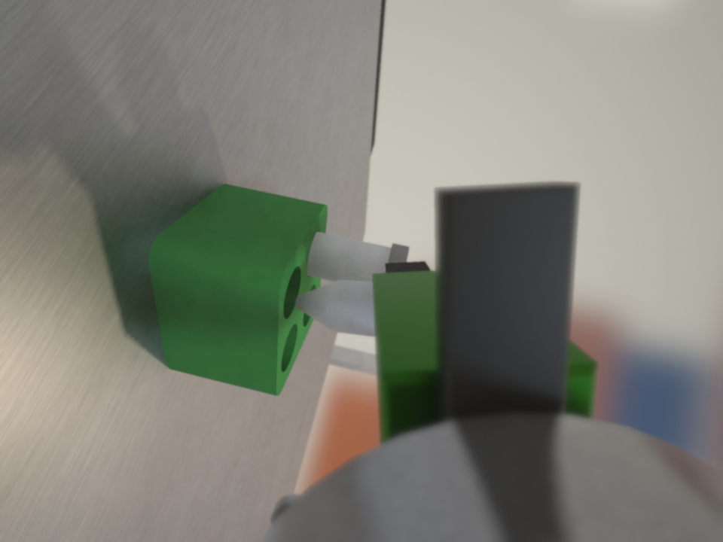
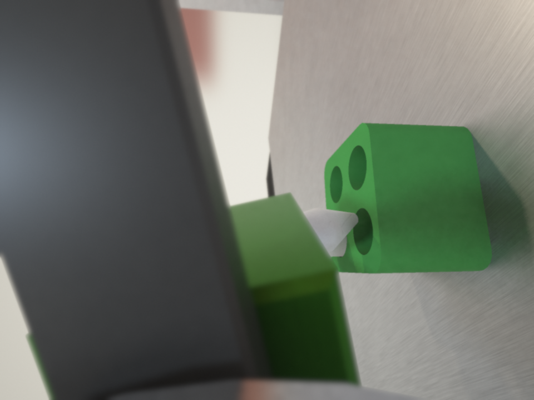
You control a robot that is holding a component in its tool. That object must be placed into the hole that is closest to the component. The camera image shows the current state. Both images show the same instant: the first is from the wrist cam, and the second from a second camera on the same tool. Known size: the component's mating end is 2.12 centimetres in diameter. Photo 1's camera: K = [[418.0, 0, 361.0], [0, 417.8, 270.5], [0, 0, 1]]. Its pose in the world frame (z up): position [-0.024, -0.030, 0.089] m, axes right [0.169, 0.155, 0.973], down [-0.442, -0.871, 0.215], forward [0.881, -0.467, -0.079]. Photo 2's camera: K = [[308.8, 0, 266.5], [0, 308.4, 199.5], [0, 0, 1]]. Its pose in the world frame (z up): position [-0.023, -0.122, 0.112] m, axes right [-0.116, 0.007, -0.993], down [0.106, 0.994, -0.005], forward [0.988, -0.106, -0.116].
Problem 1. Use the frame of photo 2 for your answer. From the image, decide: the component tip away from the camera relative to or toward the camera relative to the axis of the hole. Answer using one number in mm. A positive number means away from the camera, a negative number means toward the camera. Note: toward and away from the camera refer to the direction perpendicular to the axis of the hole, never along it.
3.9
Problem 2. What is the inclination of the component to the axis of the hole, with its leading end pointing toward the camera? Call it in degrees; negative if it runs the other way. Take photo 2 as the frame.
-15
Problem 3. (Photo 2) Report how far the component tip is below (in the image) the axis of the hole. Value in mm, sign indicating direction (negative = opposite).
-6.2
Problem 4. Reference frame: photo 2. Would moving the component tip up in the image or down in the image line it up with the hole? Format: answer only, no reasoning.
down
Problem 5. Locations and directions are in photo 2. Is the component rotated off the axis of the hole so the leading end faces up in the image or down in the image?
up
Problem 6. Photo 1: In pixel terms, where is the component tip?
[298, 302]
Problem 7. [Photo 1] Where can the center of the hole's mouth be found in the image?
[292, 292]
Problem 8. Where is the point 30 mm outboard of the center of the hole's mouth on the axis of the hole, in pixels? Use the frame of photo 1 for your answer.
[364, 308]
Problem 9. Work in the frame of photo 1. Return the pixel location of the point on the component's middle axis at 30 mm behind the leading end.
[363, 308]
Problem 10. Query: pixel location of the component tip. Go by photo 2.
[354, 218]
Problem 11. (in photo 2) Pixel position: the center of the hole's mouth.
[362, 231]
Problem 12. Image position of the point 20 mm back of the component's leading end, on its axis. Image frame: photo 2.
[320, 230]
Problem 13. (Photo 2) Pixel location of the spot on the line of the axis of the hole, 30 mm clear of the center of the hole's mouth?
[300, 231]
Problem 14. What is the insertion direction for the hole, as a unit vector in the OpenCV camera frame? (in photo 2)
[0.99, 0.01, 0.12]
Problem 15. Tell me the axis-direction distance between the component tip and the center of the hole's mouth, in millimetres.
2.0 mm
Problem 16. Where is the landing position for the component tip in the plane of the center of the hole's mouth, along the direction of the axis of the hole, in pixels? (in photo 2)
[358, 218]
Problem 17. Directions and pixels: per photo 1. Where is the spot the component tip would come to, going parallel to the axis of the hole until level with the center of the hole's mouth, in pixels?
[294, 301]
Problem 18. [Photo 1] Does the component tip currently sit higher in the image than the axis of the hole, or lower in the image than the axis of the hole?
lower
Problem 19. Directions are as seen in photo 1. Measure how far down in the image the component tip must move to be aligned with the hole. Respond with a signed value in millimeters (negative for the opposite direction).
-3.2
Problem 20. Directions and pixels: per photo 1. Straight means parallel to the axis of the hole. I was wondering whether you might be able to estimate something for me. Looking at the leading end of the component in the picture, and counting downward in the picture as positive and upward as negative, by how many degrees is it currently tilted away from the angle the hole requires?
+7°
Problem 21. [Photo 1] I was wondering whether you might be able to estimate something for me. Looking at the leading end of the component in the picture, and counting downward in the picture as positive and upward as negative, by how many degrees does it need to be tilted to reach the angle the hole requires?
-7°
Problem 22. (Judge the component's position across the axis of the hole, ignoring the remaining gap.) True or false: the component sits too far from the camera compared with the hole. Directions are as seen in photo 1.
True
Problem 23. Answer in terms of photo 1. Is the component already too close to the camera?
No
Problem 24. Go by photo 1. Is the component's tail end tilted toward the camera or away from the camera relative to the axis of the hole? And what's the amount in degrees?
toward, 21°
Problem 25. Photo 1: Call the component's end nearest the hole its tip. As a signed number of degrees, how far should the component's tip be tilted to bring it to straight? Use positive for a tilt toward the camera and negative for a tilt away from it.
+21°
